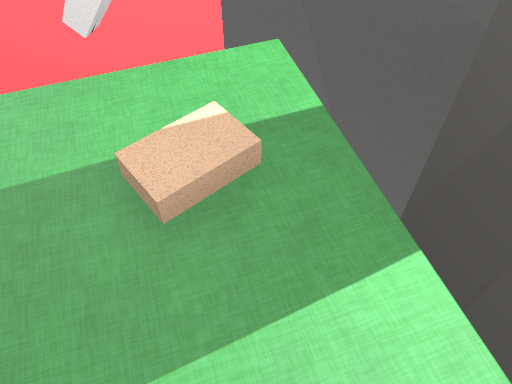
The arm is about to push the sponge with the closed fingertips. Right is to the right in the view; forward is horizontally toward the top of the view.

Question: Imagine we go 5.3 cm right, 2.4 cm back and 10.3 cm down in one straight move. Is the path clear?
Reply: Yes
